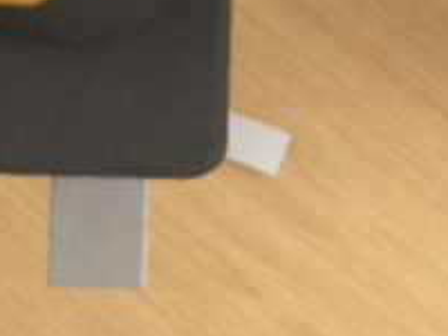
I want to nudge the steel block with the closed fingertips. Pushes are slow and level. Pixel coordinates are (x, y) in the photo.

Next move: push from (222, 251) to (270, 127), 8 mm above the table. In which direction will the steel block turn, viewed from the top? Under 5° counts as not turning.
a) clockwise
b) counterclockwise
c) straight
b

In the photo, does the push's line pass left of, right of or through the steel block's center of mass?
Right of it

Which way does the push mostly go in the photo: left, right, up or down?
up
